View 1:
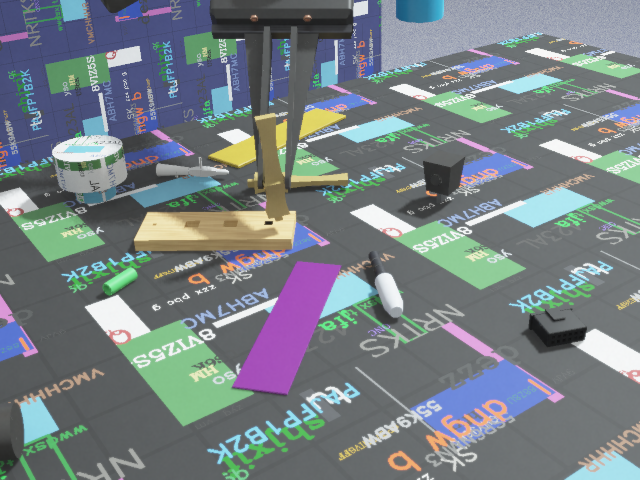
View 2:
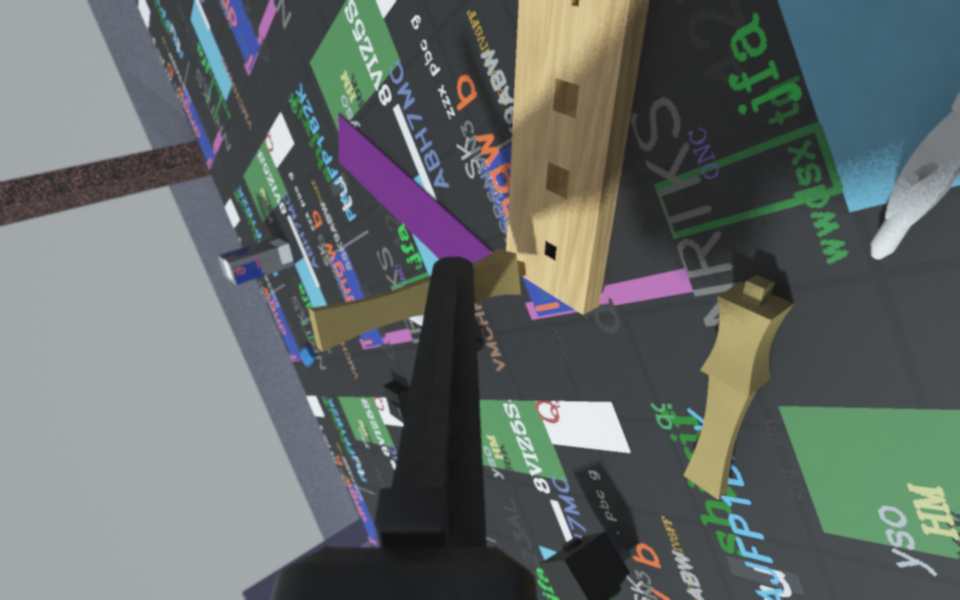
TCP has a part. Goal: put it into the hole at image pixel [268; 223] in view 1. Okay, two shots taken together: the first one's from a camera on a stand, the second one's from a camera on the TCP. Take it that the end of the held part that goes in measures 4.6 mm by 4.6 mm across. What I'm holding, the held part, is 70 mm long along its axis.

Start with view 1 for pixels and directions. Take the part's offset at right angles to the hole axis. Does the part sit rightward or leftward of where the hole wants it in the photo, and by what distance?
Rightward, 6.3 mm

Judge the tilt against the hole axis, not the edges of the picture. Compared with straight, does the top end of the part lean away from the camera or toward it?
toward

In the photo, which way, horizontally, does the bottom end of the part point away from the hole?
Right

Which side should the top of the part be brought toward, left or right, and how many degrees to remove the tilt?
Right, 3.1°

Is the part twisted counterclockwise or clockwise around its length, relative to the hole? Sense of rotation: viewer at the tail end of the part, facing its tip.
Counterclockwise

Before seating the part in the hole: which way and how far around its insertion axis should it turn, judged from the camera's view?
clockwise 18.2°

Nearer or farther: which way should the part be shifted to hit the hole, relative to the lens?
Farther

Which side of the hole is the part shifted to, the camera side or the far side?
The camera side, 7.2 mm.

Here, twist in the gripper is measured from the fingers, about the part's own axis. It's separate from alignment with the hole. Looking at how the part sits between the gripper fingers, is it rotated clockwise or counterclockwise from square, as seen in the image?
Counterclockwise

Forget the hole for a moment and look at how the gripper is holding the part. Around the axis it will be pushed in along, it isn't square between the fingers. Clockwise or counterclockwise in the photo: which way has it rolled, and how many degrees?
counterclockwise, 18.5 degrees
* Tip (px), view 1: (278, 219)
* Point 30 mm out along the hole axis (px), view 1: (265, 179)
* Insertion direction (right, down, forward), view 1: [0.03, 0.87, 0.48]
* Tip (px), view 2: (521, 267)
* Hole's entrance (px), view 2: (550, 250)
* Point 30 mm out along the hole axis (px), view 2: (478, 282)
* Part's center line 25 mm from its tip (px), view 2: (456, 287)
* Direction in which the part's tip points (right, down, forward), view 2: [0.84, -0.27, 0.48]
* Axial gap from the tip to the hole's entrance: 6.1 mm
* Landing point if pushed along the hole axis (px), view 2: (535, 261)
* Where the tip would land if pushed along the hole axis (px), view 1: (279, 227)
